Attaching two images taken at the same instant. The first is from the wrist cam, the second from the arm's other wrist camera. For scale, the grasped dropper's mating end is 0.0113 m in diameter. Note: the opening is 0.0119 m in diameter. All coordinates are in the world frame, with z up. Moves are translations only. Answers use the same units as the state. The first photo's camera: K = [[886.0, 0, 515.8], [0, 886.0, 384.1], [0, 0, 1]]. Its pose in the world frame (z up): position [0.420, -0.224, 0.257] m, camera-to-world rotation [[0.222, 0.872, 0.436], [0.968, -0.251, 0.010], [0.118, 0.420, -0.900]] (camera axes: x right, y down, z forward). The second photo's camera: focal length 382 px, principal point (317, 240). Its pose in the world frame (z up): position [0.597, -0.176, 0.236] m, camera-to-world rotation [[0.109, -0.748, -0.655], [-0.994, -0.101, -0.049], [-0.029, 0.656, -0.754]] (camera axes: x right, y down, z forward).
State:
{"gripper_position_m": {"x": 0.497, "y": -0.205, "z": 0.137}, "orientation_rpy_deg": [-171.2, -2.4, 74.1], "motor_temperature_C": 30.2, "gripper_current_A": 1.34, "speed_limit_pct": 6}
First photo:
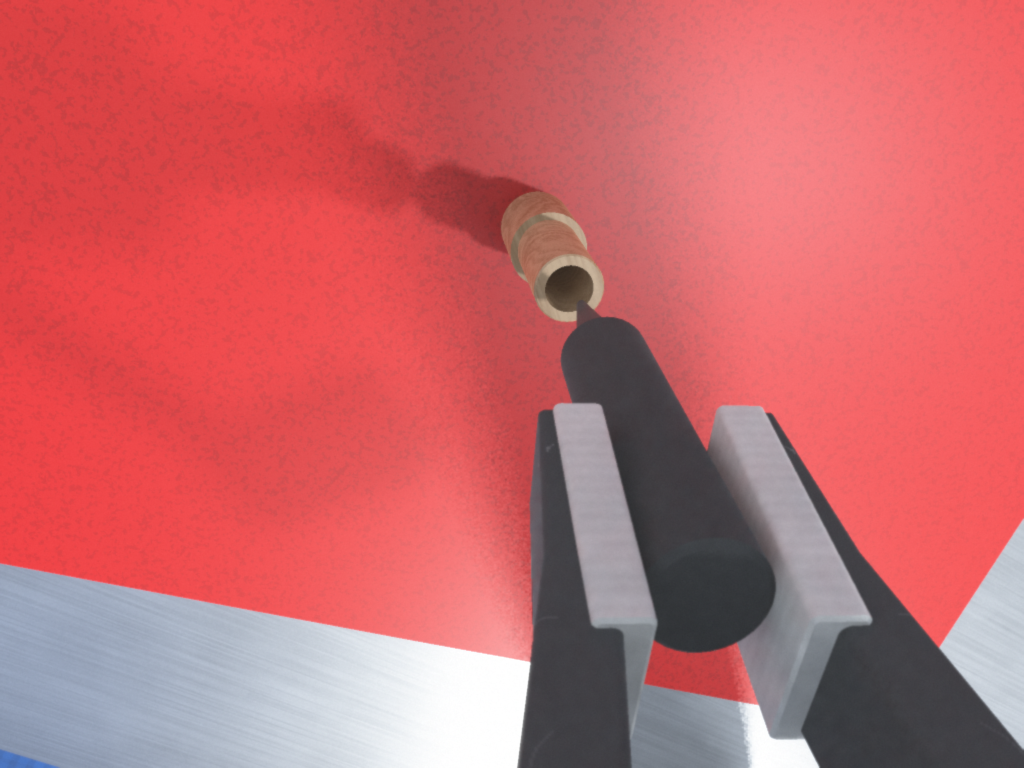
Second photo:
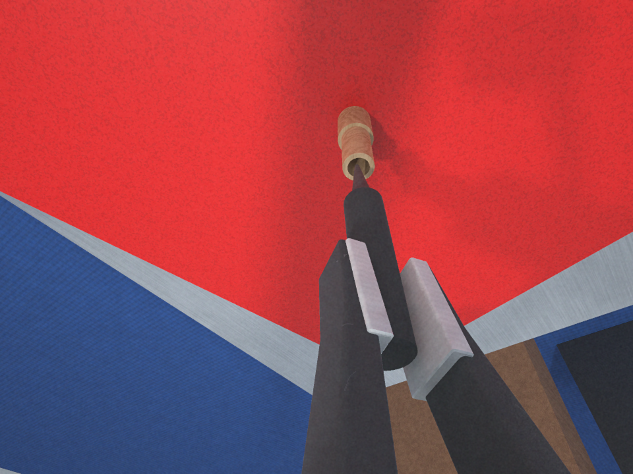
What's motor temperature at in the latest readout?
30.2 C
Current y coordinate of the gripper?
-0.205
